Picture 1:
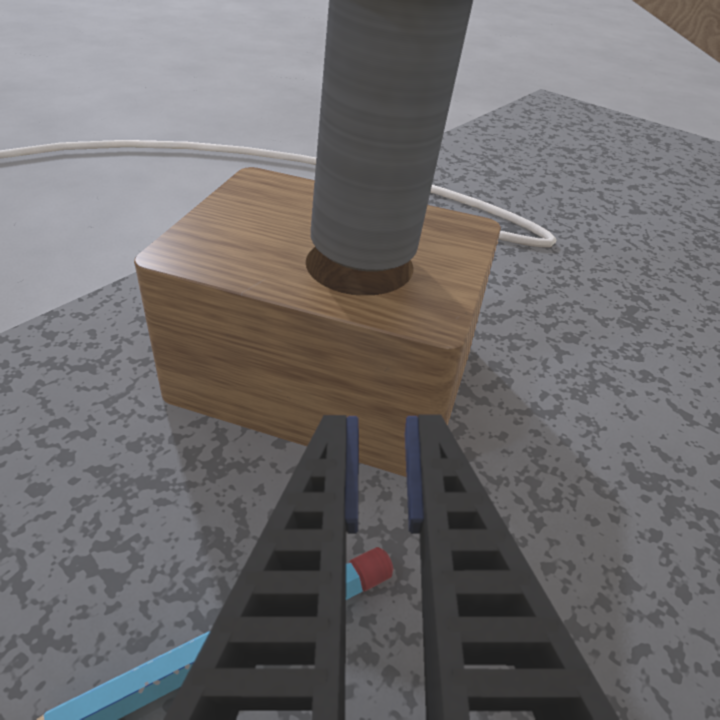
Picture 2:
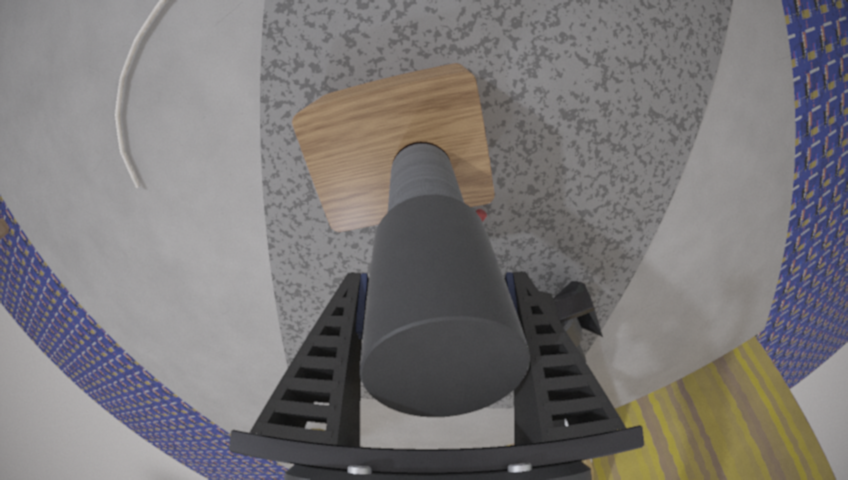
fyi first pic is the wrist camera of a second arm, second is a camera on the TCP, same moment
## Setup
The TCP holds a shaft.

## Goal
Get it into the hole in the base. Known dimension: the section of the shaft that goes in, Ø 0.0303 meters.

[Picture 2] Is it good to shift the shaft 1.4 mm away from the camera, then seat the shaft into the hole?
No. Swing the shaft's back end 3° left, pivoting on its tip. Then make that move, and guide it straight in.
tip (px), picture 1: (363, 244)
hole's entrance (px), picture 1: (359, 264)
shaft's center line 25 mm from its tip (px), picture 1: (376, 159)
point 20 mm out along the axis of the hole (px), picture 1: (365, 199)
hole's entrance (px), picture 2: (421, 169)
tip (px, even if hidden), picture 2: (421, 171)
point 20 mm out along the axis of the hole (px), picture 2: (421, 185)
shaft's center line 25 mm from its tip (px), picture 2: (424, 193)
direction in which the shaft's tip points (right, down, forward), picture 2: [-0.05, -0.54, 0.84]
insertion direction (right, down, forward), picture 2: [0.01, -0.54, 0.84]
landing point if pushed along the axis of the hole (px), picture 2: (421, 167)
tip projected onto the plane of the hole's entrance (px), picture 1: (362, 261)
